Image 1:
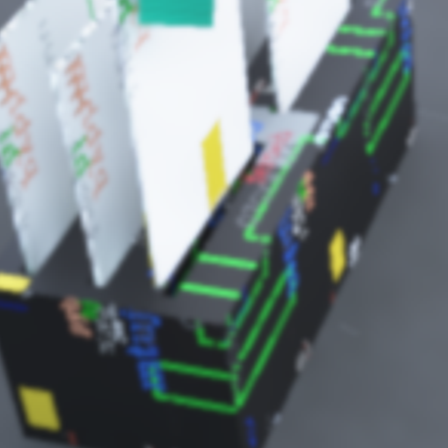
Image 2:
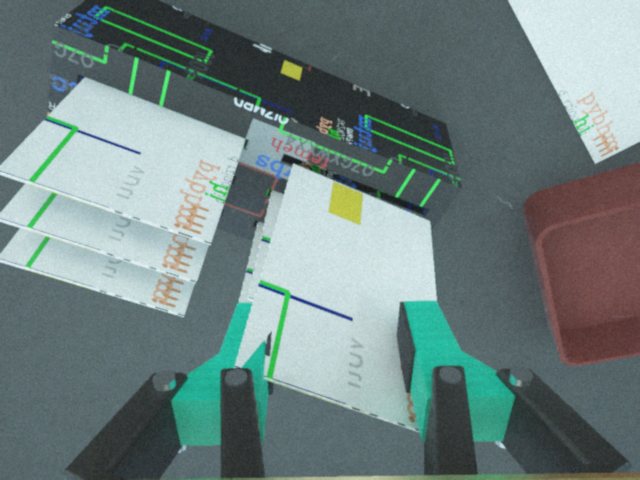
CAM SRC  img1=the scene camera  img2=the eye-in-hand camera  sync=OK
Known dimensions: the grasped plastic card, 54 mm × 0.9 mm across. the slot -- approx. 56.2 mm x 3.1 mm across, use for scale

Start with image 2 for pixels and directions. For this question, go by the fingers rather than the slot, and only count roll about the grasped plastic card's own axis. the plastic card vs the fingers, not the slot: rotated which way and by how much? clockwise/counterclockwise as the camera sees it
clockwise, 23°
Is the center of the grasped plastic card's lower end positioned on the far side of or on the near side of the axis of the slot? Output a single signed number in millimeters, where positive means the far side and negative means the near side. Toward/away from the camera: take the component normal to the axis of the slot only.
2
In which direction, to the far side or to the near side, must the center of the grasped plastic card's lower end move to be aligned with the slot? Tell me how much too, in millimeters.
near side, 2 mm
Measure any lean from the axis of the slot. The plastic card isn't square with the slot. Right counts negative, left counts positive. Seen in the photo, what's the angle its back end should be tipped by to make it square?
-3°
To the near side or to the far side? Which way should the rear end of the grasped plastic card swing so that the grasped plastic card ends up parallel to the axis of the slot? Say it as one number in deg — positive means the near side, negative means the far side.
-1
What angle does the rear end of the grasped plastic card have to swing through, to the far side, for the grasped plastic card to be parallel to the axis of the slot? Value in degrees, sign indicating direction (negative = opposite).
1
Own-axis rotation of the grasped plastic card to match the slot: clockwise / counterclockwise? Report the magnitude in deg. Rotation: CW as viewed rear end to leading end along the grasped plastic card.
0°
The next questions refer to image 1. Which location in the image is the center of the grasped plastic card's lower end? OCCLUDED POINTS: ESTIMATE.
(206, 215)
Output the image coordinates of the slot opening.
(215, 214)
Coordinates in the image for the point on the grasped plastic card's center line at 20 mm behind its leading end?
(197, 138)
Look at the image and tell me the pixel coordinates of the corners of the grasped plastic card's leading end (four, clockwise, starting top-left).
(246, 154), (249, 155), (162, 283), (158, 283)
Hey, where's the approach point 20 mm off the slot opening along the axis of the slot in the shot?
(204, 140)
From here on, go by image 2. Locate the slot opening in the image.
(356, 186)
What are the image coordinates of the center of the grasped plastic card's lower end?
(362, 193)
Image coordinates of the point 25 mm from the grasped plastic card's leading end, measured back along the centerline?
(359, 238)
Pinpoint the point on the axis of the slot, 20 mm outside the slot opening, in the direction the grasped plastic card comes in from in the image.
(356, 222)
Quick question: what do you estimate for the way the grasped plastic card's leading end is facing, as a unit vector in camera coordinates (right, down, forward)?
[0.11, -0.64, 0.76]
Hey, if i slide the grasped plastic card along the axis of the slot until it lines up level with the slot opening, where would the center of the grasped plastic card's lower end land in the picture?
(362, 191)
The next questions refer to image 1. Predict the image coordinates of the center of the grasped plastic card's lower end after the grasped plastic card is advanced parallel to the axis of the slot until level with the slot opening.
(207, 221)
